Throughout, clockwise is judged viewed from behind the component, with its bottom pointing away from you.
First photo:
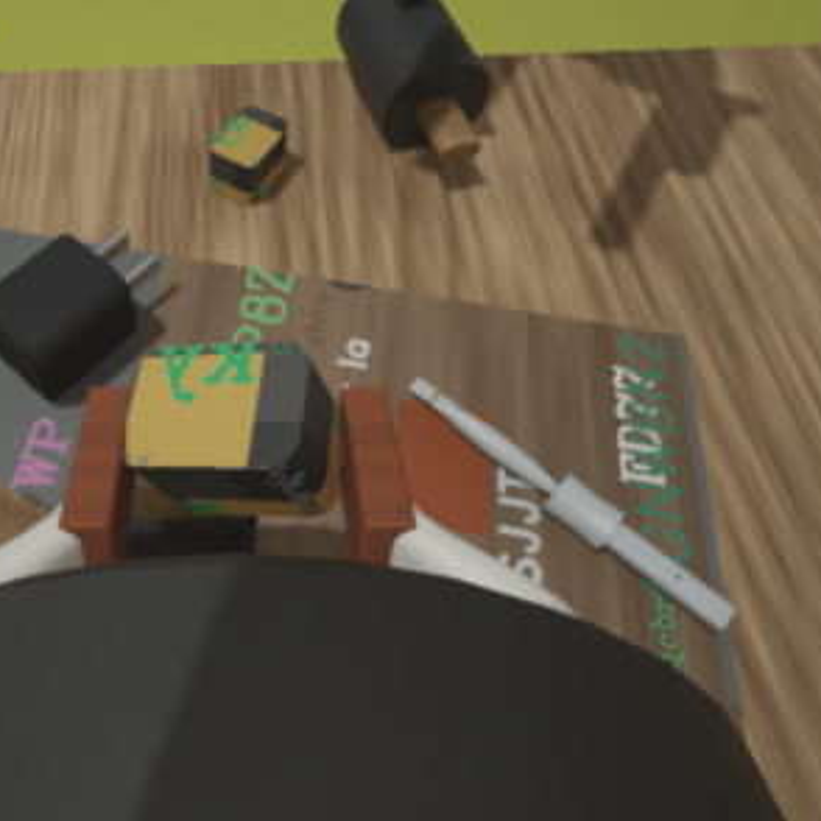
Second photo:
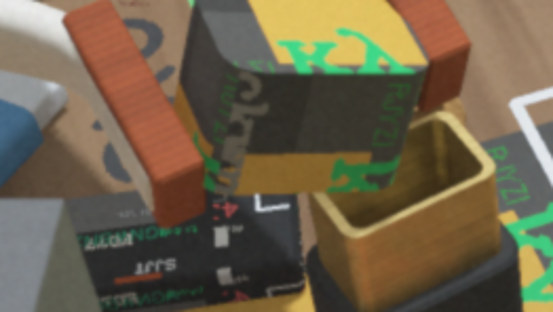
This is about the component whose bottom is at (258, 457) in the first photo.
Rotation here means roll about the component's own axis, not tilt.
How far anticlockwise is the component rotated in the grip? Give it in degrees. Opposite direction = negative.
-10

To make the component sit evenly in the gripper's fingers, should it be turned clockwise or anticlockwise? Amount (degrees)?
Anticlockwise, 10°
